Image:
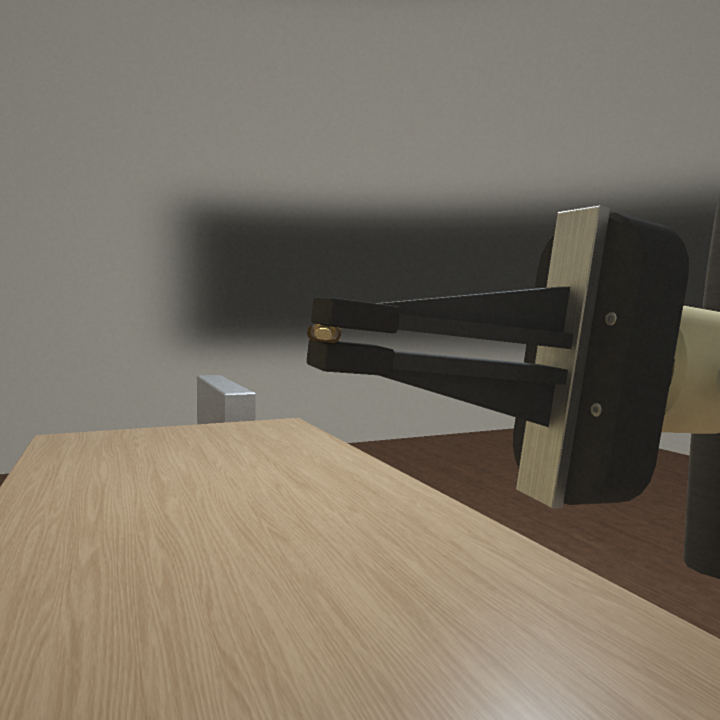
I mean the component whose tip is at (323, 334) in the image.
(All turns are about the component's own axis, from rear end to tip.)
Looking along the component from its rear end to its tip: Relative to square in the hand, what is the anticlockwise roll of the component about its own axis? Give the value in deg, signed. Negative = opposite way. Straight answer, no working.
0
